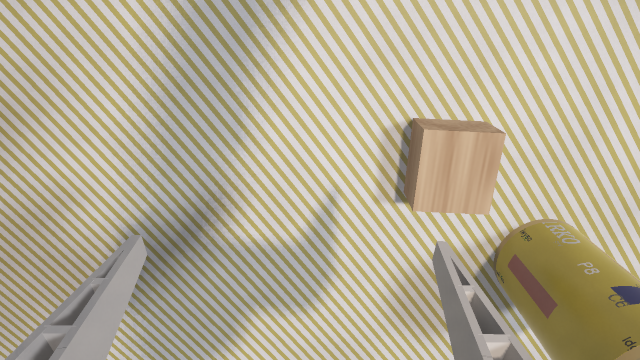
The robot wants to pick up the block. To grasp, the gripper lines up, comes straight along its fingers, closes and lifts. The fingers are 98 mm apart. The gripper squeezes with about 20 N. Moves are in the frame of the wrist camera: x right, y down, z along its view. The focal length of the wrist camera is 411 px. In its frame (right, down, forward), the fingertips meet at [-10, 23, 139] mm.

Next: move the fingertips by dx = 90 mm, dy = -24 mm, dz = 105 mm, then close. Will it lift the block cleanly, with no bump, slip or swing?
No
